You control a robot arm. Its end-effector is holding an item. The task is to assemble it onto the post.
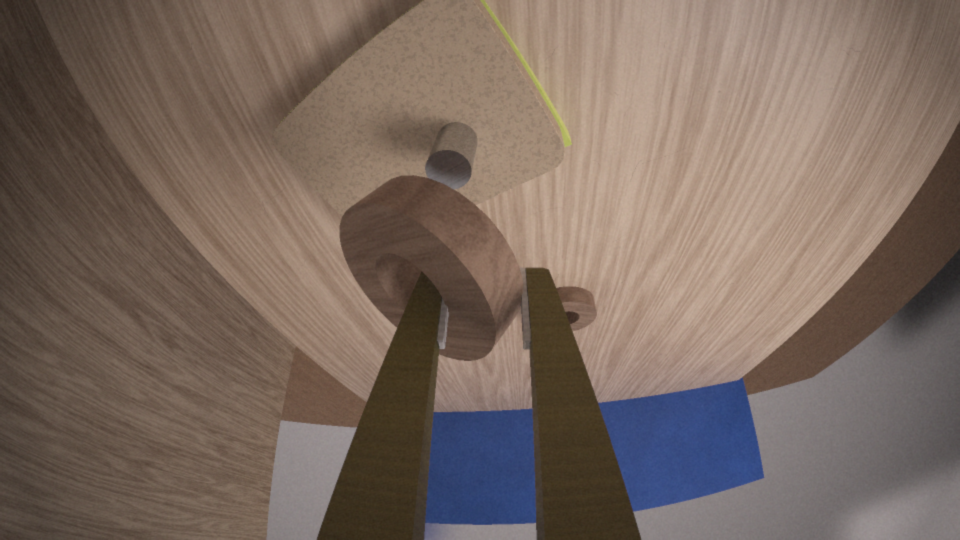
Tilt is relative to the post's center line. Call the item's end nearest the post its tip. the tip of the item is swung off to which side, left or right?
right
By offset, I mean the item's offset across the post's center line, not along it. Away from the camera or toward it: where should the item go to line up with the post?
Toward it
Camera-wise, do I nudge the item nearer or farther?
nearer
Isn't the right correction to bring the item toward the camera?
Yes
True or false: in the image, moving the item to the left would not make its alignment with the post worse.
True
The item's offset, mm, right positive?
5 mm
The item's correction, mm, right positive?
-5 mm
